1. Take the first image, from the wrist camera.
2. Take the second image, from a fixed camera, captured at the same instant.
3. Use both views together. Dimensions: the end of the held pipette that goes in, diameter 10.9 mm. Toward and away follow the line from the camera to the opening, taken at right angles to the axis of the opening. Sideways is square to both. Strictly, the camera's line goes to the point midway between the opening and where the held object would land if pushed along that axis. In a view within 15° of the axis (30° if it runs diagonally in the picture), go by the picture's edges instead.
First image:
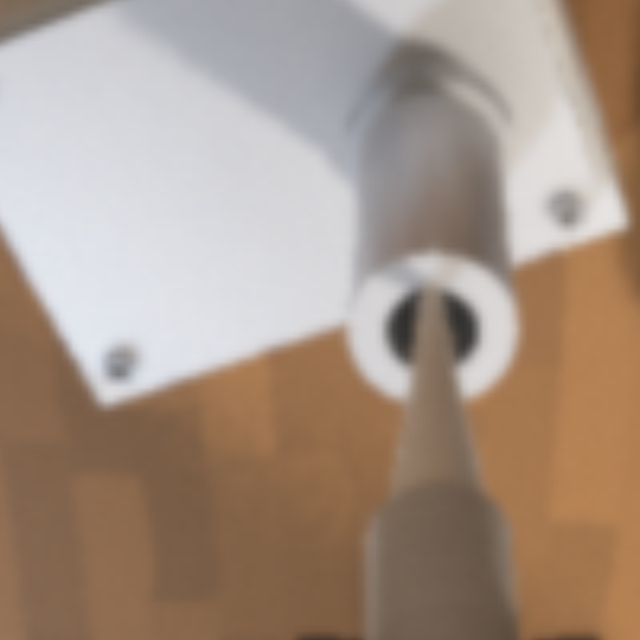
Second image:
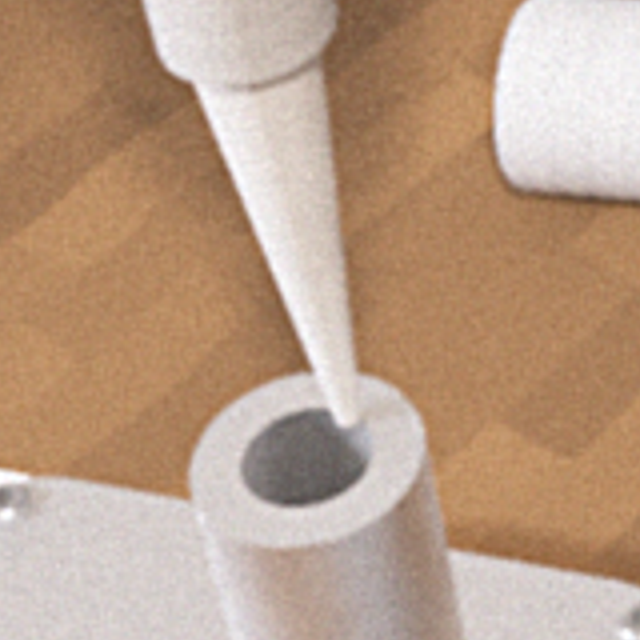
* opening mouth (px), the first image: (432, 331)
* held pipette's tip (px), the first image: (431, 293)
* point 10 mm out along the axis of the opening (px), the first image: (433, 373)
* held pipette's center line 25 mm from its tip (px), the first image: (435, 407)
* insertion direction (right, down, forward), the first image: [-0.01, -0.65, 0.76]
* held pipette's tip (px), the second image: (348, 417)
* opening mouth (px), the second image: (307, 456)
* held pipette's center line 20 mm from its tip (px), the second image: (310, 268)
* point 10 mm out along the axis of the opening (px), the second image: (289, 381)
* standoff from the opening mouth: 0.2 mm
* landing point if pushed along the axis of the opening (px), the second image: (349, 418)
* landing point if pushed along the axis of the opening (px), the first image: (431, 292)

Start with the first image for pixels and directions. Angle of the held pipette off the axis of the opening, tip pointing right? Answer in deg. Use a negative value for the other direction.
-1

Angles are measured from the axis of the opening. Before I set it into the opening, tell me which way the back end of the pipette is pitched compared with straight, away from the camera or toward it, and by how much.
Away from the camera by 2°

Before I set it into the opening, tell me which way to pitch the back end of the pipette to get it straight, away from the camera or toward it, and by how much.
Toward the camera by 2°

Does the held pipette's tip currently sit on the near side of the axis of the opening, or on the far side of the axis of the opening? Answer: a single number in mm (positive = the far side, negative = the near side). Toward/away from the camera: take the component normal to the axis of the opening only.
-5.4

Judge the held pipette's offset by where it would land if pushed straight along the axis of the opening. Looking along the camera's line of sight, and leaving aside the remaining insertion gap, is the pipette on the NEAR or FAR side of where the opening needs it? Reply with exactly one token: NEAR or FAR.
NEAR

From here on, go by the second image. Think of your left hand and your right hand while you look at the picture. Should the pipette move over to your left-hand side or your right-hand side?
It should move over to the left-hand side.

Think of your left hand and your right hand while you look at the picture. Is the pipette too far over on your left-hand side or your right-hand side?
It's too far over on the right-hand side.
